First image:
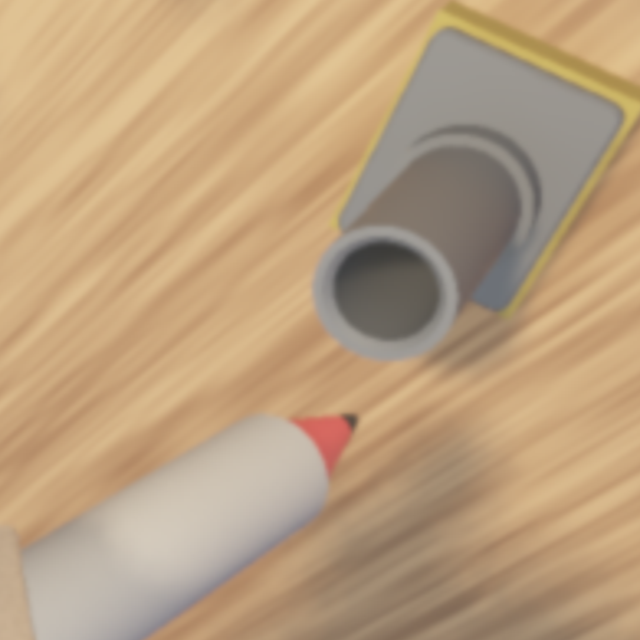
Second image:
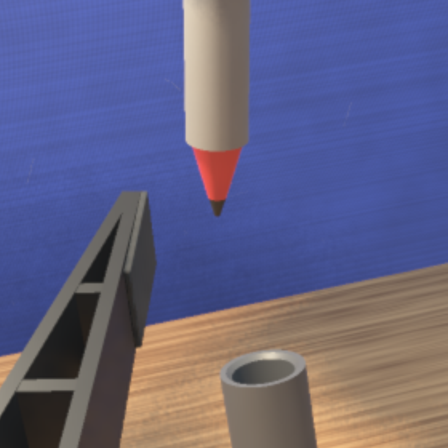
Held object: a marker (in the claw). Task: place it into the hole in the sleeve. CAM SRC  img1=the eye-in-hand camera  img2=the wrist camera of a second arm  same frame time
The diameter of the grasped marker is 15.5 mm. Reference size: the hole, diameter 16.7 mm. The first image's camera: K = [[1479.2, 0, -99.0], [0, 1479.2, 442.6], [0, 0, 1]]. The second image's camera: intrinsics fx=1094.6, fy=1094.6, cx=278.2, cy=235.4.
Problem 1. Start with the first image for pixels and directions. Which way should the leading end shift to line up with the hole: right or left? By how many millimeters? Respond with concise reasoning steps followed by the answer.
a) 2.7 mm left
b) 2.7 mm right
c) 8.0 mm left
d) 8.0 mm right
Leading end at (354, 418), hole at (382, 295)
Gap along the axis ≈ 40.9 mm
Pushed straight in, it lands at (433, 310)
Its miss has a component of 53.0 px right
Scale that way ≈ 6.61 px/mm
Offset = 53.0 / 6.61 = 8.0 mm
So: c
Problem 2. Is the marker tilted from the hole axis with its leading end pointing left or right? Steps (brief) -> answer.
Leading end at (354, 418)
50 mm back along its center line: (131, 563)
If it were straight, that would be at (217, 606)
The difference has a component of 94.9 px left
At about 8.84 px/mm, that's 94.9 / 8.84 = 10.7 mm
Its tail end leans asin(10.7 / 50) = 12° that way, so its leading end points right
So: right
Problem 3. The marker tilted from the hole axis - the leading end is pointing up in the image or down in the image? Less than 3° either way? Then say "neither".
neither
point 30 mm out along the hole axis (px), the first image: (322, 368)
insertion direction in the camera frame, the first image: [0.53, -0.42, 0.74]
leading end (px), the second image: (217, 215)
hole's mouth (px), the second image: (262, 367)
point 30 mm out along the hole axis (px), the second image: (246, 259)
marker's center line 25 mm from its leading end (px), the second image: (217, 122)
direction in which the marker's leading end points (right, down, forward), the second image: [-0.02, 0.90, 0.44]
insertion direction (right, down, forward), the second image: [0.13, 0.94, 0.30]
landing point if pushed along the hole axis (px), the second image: (240, 362)
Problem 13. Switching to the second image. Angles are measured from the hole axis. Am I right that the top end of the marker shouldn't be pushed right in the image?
Yes
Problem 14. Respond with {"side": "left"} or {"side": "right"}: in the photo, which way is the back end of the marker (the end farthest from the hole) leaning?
{"side": "right"}
